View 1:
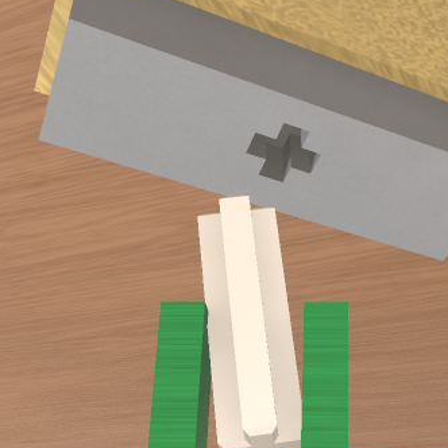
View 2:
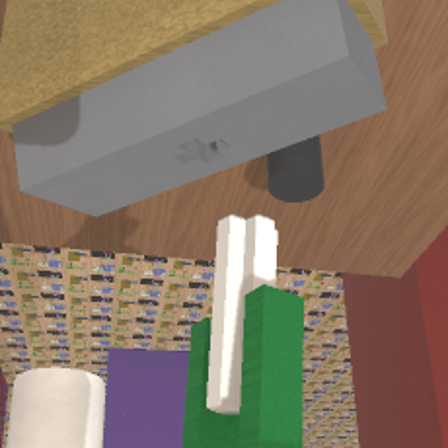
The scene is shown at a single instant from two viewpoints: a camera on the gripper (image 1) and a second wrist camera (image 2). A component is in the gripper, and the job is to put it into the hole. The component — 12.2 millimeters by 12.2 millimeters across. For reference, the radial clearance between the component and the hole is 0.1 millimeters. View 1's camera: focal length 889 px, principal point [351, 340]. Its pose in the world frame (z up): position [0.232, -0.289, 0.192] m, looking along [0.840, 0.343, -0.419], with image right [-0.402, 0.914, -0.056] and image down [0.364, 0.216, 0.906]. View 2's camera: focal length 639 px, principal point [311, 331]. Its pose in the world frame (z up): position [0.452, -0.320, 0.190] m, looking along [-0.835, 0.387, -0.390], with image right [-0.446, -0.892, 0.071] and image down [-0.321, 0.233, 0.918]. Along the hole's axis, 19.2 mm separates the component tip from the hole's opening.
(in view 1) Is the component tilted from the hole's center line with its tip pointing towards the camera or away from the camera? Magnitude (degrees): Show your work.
If it were straight, the component would be seen about 43° from end-on
It's seen about 54° from end-on
Its back end leans 54 - 43 = 11° away from the camera, so its tip points towards the camera
Answer: 11 deg towards
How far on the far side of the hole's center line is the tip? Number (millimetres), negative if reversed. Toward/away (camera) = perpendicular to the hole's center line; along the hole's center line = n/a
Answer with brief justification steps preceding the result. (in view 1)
View 1: tip at [237, 216], hole at [283, 153]
View 2: tip at [248, 222], hole at [202, 151]
Let g be the gap along the axis, d the offset away from view 1's camera, and s the offset to the right in view 1
s ≈ -7.7 mm
In view 1 it looks 9.9 mm out along the axis: 0.63 g + 0.77 d + 0.03 s = 9.9
In view 2 it looks 15.5 mm out along the axis: 0.9 g - 0.28 d + 0.33 s = 15.5
Solving: g = 19.2 mm, d = -2.6 mm
Answer: -2.6
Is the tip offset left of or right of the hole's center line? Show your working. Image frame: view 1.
Tip at [237, 216], hole at [283, 153]
Gap along the axis ≈ 19.2 mm
Pushed straight in, it lands at [239, 140]
Its miss has a component of 44.3 px left
Scale that way ≈ 5.71 px/mm
Offset = 44.3 / 5.71 = 7.8 mm
Answer: left
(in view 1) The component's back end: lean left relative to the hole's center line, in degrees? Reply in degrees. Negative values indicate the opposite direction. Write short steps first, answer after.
Tip at [237, 216]
30 mm back along its center line: [256, 384]
If it were straight, that would be at [232, 364]
The difference has a component of 23.0 px right
At about 7.06 px/mm, that's 23.0 / 7.06 = 3.3 mm
Its back end leans asin(3.3 / 30) = 6° that way, so its tip points left
Answer: -6
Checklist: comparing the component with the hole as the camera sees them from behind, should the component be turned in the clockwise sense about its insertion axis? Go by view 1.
Yes
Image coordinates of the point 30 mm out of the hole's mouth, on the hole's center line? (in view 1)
[285, 277]
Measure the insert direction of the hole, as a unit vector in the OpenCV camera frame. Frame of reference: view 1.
[-0.06, -0.78, 0.63]
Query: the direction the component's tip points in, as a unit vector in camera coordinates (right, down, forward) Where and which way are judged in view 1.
[-0.15, -0.88, 0.46]
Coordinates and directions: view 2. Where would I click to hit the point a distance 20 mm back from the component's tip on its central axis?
[243, 314]
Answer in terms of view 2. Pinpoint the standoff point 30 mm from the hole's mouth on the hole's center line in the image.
[224, 281]
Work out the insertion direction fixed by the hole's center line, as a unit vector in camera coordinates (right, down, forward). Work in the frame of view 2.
[-0.18, -0.97, 0.15]
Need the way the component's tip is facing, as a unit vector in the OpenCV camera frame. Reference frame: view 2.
[0.03, -0.98, 0.21]
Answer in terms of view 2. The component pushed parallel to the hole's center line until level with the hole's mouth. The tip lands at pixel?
[233, 139]
